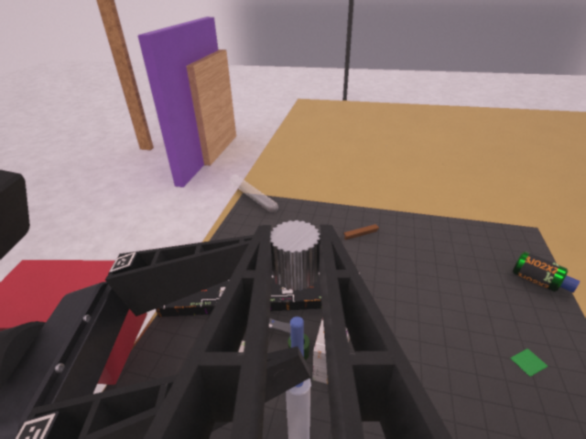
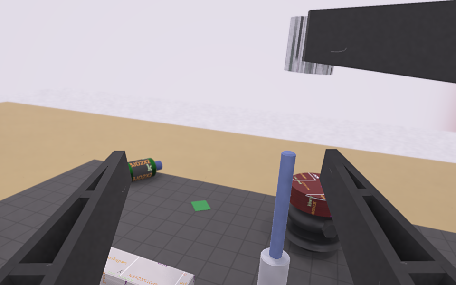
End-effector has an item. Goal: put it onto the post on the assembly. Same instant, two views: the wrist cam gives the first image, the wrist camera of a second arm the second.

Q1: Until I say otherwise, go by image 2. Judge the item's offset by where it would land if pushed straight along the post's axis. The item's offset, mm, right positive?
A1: 3 mm
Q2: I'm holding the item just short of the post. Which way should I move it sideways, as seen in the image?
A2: Left.
